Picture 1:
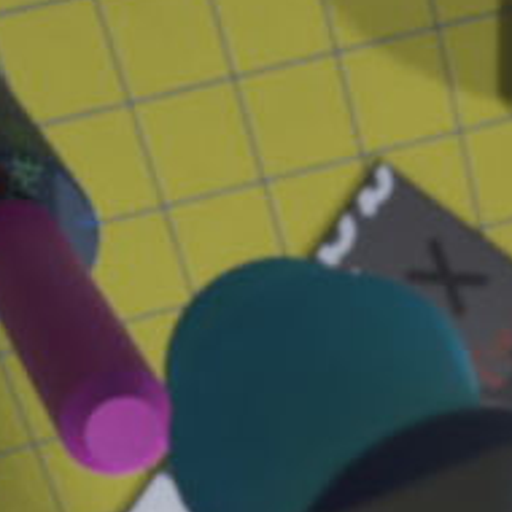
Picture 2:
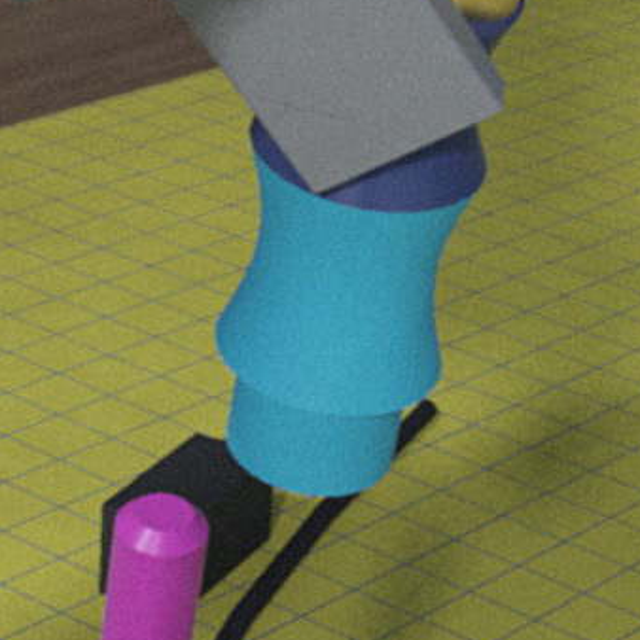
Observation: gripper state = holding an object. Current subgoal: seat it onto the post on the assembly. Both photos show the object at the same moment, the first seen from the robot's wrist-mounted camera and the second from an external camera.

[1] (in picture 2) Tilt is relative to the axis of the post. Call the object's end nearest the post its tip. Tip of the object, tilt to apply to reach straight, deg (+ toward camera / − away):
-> -2°

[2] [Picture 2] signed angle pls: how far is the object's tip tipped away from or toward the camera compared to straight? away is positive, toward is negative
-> -2°

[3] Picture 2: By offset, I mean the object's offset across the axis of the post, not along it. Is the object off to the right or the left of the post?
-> It's off to the right.

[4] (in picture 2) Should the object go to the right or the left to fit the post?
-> It should go to the left.

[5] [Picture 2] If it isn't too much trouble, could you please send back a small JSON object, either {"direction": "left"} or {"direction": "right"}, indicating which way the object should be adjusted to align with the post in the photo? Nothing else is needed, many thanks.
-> {"direction": "left"}

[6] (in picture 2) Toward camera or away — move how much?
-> 0.6 mm away from the camera.

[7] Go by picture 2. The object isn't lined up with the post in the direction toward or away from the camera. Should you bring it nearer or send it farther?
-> Farther

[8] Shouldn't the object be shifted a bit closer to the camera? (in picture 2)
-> No
